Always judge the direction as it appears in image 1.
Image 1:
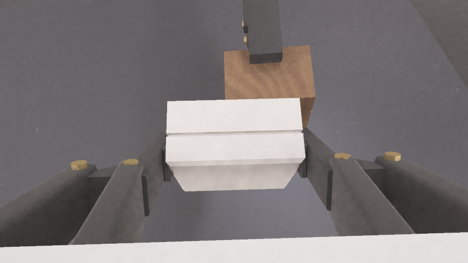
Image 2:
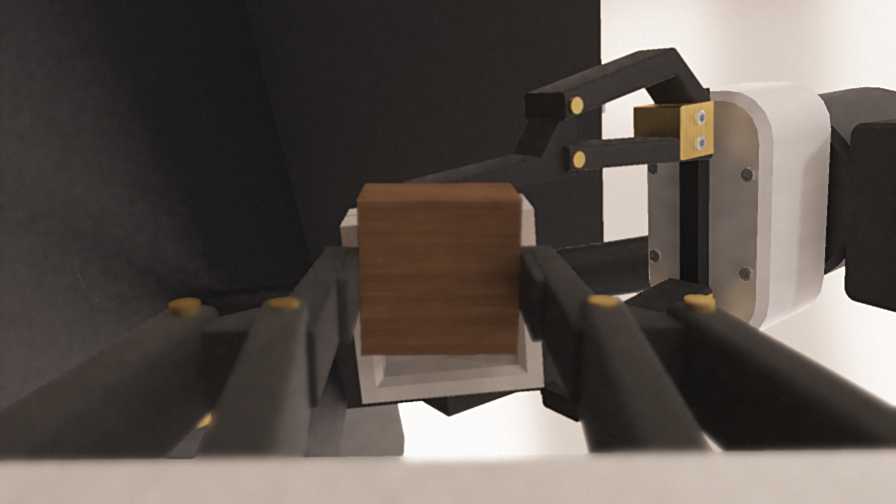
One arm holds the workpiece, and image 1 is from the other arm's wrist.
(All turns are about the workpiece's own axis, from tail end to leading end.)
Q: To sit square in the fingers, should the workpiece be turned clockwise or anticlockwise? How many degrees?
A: 0°

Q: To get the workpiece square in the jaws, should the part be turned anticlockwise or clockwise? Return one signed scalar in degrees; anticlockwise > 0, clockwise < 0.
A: 0
